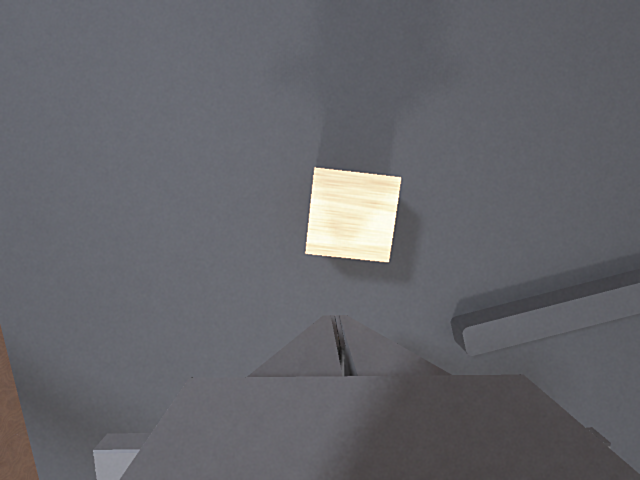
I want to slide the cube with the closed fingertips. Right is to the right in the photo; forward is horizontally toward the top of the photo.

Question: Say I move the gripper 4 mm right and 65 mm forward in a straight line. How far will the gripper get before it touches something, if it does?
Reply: All the way
